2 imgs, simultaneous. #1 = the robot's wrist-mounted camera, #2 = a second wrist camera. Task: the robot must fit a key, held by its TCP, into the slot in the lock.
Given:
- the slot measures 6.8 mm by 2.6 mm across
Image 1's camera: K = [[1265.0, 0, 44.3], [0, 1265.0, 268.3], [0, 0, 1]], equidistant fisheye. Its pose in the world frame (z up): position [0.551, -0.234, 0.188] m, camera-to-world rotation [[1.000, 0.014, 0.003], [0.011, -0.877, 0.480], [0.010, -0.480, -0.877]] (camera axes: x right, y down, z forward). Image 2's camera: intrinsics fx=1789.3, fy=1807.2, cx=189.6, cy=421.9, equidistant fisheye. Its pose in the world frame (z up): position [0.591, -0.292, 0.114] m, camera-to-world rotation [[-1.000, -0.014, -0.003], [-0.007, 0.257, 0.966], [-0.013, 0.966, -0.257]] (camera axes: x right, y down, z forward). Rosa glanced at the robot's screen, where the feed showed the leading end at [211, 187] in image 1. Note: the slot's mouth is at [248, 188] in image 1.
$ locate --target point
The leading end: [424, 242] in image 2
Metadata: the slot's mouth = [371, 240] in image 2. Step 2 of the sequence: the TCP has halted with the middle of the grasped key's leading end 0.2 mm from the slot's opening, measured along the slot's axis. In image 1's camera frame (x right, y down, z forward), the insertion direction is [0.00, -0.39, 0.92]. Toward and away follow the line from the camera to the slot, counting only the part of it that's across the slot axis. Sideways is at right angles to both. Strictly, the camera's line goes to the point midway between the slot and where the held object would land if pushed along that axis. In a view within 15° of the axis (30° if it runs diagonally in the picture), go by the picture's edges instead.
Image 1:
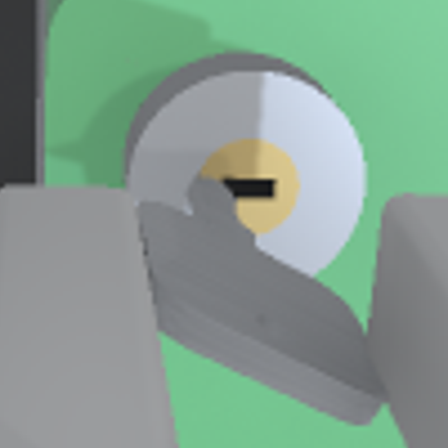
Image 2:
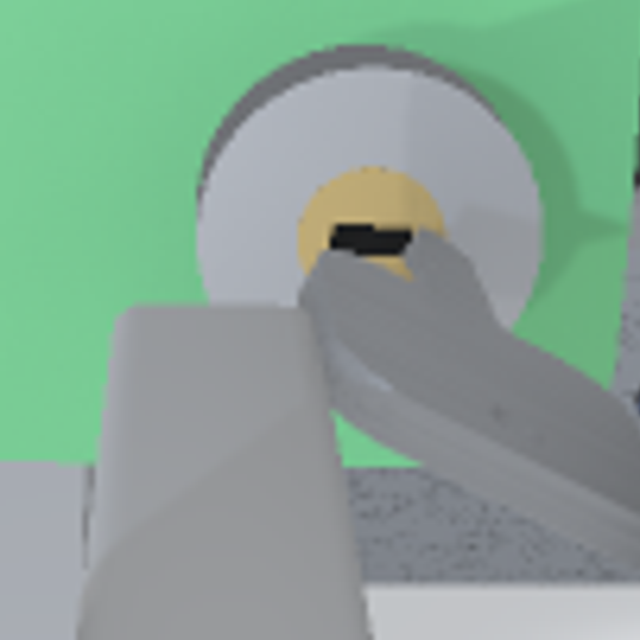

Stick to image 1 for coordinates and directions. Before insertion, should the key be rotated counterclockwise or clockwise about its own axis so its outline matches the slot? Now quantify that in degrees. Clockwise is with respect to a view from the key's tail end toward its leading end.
Counterclockwise, 26 degrees

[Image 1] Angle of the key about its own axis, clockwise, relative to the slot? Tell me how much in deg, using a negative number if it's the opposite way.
26

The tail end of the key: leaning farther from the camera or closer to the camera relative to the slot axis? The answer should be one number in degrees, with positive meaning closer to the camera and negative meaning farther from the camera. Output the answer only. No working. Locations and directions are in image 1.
0

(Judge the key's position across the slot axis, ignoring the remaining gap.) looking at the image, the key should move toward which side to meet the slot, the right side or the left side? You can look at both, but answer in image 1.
the right side

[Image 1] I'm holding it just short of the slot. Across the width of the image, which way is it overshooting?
To the left.

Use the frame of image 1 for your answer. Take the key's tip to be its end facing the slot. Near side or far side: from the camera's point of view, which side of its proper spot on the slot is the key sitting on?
Near side

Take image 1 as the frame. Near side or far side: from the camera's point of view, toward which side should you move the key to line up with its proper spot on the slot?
Far side

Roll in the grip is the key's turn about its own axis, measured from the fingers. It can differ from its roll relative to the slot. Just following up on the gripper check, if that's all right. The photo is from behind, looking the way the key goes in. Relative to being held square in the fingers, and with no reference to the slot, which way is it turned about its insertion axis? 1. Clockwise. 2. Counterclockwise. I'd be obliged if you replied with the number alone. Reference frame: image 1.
1
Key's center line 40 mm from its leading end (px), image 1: [263, 335]
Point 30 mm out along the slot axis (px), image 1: [292, 290]
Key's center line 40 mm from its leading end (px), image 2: [500, 436]
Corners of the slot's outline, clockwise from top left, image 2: [331, 224], [412, 226], [411, 256], [330, 254]
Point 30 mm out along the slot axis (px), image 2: [412, 374]
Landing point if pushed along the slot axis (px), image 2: [424, 242]
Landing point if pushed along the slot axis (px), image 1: [211, 187]

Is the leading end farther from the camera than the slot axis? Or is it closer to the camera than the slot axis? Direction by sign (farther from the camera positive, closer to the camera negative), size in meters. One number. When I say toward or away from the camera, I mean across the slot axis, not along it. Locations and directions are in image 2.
0.0017

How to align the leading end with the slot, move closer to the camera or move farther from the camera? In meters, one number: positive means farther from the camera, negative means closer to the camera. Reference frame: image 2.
-0.0017

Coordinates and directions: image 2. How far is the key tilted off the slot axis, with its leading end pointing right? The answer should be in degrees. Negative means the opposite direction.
0
